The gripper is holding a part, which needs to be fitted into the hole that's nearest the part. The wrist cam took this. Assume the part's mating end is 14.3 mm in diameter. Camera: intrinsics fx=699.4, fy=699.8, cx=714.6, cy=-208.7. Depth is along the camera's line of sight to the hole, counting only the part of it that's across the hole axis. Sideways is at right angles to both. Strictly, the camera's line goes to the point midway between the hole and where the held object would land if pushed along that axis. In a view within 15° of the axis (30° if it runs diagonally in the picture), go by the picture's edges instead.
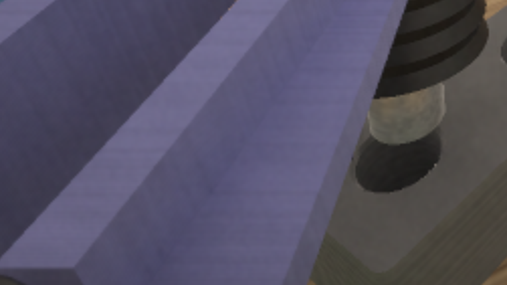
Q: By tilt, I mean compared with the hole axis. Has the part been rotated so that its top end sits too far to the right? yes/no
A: yes
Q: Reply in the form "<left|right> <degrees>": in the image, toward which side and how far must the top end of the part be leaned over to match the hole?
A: left 4
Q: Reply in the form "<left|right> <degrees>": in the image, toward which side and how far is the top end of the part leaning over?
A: right 4
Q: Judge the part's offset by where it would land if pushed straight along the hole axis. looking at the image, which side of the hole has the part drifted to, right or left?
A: right
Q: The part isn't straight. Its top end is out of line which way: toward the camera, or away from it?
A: away
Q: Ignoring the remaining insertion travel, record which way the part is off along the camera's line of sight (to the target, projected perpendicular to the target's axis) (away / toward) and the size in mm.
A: Away, 2 mm
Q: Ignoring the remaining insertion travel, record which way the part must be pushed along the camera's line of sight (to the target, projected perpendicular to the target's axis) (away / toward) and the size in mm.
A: Toward, 2 mm
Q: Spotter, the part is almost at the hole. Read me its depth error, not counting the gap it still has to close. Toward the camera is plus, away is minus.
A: -2 mm
